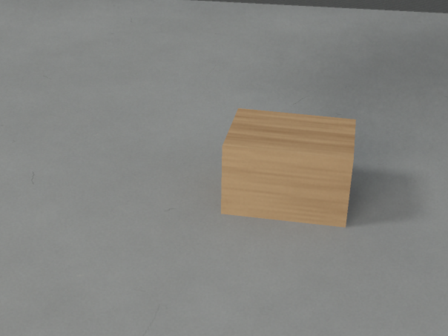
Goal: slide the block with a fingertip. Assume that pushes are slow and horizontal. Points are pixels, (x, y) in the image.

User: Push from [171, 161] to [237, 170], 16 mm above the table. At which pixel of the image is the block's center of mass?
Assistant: [289, 165]

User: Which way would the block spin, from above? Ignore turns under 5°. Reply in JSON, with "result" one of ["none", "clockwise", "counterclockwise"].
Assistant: {"result": "counterclockwise"}
